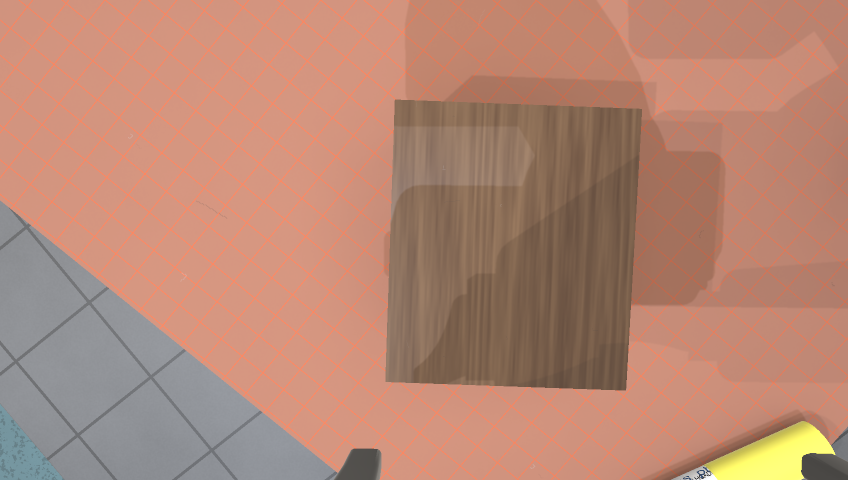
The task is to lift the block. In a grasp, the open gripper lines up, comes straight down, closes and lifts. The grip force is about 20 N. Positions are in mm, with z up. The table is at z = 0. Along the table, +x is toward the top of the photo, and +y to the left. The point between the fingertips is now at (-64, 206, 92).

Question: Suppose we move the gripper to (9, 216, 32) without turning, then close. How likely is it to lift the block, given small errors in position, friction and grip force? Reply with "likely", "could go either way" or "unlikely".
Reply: likely

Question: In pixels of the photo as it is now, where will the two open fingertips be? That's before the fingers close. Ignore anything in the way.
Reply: (363, 138) and (635, 141)

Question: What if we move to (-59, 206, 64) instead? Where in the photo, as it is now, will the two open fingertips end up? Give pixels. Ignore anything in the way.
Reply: (390, 388) and (721, 391)

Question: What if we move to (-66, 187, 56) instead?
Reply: (465, 404) and (775, 407)
